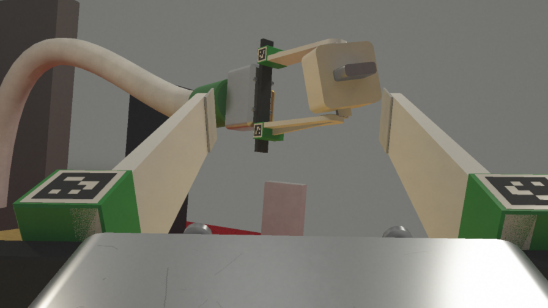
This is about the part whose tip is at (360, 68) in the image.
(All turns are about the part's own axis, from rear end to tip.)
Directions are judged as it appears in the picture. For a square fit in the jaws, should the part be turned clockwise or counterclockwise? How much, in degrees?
clockwise, 13 degrees

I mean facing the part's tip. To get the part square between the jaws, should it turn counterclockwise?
no
